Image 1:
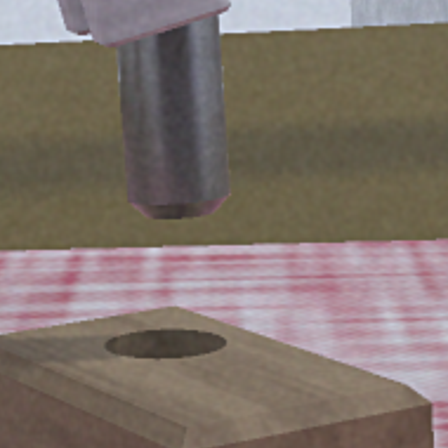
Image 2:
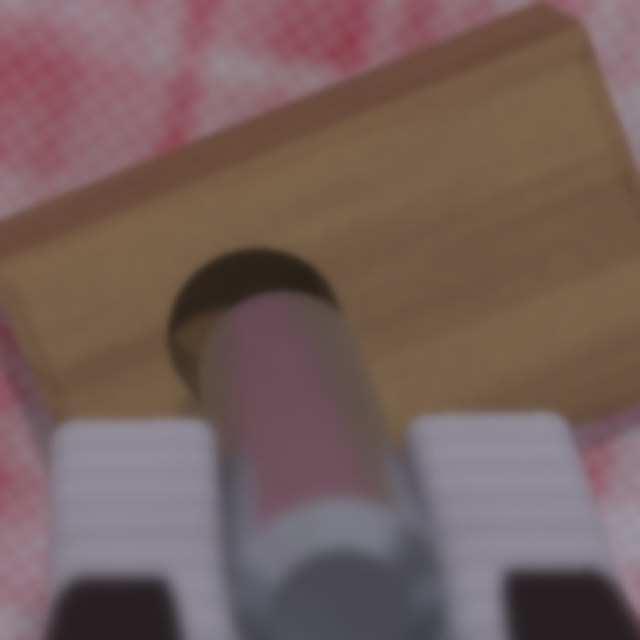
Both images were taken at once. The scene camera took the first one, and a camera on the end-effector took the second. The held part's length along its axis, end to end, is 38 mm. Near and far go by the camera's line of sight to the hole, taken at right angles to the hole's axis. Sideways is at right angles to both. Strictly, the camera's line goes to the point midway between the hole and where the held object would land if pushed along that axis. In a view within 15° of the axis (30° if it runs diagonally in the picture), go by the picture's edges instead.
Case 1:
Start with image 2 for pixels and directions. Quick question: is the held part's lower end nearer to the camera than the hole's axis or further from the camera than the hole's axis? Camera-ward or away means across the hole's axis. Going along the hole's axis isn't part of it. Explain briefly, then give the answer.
Image 2: tip at (279, 362), hole at (255, 333)
Image 1: tip at (180, 213), hole at (165, 343)
Let g be the gap along the axis, d the offset away from image 2's camera, and s the offset to the right in image 2
s ≈ 0.8 mm
In image 2 it looks 2.2 mm out along the axis: 0.3 g + 0.96 d - 0.01 s = 2.2
In image 1 it looks 12.9 mm out along the axis: 0.97 g - 0.12 d - 0.21 s = 12.9
Solving: g = 13.2 mm, d = -1.8 mm
=> Nearer

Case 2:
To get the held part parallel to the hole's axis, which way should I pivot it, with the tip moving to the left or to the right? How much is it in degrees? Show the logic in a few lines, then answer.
Tip at (279, 362)
30 mm back along its center line: (325, 550)
If it were straight, that would be at (350, 532)
The difference has a component of 29.4 px to the left
At about 19.65 px/mm, that's 29.4 / 19.65 = 1.5 mm
Its back end leans asin(1.5 / 30) = 3° that way, so its tip points to the right
=> Left, 3 degrees
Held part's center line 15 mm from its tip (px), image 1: (169, 64)
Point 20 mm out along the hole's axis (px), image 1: (159, 147)
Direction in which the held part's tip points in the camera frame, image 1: [0.07, 0.99, 0.10]
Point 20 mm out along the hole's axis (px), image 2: (291, 424)
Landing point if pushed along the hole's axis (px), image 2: (256, 307)
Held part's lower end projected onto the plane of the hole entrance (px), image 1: (184, 342)
